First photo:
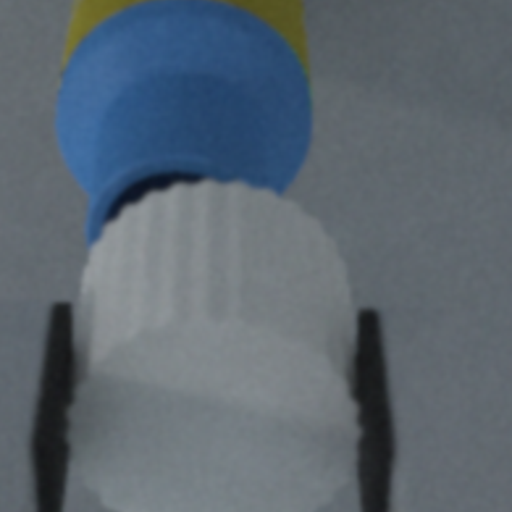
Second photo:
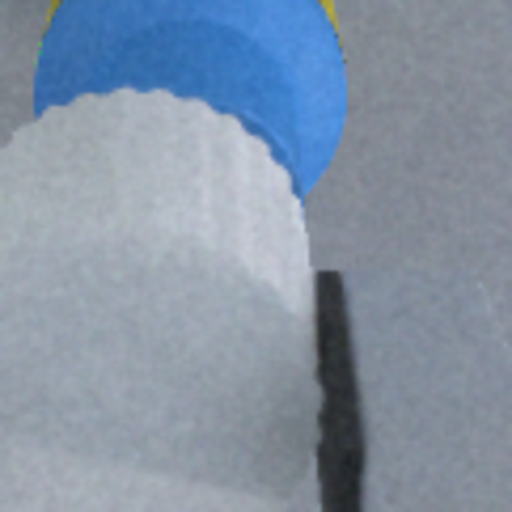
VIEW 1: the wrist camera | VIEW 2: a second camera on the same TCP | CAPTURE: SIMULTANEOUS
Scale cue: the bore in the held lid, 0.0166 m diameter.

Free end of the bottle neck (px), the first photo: (178, 235)
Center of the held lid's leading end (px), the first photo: (215, 290)
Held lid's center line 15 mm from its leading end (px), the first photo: (213, 413)
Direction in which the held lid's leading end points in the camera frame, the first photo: [0.05, -0.51, 0.86]
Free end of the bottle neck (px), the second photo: (187, 206)
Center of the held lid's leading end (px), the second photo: (135, 247)
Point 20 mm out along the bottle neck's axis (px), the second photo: (182, 373)
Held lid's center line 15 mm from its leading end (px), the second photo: (123, 381)
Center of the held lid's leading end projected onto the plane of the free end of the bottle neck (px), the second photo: (139, 197)
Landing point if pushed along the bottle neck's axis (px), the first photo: (215, 242)
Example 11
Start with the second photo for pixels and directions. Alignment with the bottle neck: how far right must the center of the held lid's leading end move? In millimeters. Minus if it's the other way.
+3
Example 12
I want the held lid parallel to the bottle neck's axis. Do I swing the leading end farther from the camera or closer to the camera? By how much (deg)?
0 degrees
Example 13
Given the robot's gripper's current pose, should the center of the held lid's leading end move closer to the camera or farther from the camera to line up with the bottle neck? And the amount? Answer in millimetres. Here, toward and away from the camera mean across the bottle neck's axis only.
0 mm
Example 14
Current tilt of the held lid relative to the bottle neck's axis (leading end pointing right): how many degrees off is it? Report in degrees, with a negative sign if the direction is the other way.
0
